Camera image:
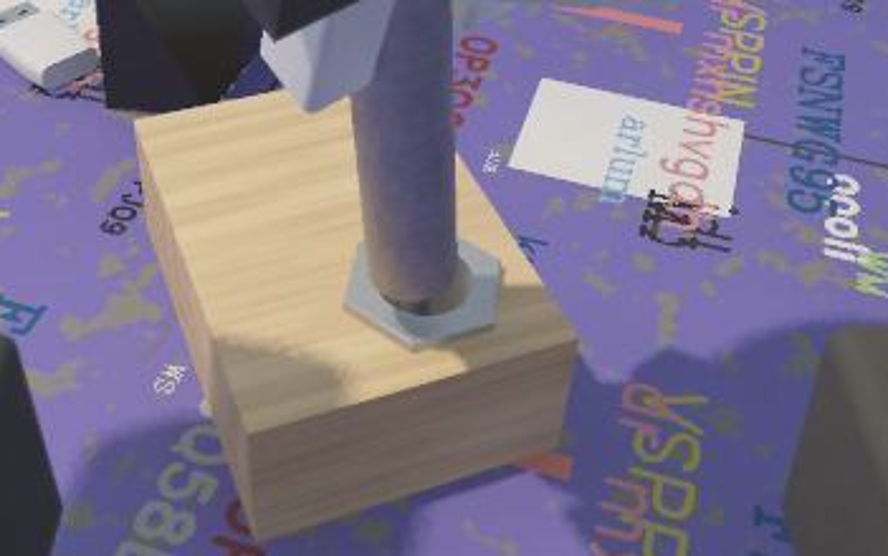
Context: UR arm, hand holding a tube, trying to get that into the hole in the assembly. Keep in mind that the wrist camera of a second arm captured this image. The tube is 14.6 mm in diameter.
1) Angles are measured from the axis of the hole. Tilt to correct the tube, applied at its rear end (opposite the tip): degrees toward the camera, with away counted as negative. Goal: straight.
-5°
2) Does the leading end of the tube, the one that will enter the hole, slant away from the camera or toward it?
away
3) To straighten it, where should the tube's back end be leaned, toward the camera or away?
It should be leaned away from the camera.
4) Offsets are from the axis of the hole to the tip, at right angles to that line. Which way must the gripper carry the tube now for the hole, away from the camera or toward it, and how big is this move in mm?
Away from the camera, 7.9 mm.
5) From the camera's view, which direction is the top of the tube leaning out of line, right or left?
Left
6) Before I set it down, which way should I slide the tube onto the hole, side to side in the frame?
Right
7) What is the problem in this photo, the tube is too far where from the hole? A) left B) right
A
